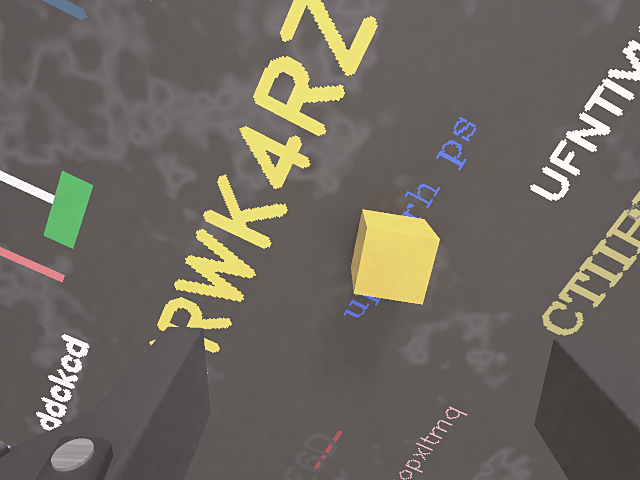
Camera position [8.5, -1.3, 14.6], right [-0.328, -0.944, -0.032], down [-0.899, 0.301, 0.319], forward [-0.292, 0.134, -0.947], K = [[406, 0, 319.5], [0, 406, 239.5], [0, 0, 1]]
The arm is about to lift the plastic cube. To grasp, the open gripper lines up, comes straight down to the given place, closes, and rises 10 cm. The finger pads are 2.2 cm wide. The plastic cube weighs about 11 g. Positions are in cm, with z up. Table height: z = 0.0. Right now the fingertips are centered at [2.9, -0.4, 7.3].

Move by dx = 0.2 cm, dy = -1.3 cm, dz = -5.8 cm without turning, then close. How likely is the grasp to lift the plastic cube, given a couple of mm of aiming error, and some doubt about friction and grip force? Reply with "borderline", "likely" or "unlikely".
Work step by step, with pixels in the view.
Open fingertips: [287, 252] and [497, 258]
Their height above the table: 1.5 cm
Way in: clear.
The fingers overlap it by 0.9 cm from their tips.
Width at the pads: 2.6 cm
Once gripped, the pads press on it head-on.
Weight: about 11 g
Center of mass: [390, 254], 0.2 cm horizontally from the middle of where it's gripped
The pads can hold that.
Answer: likely
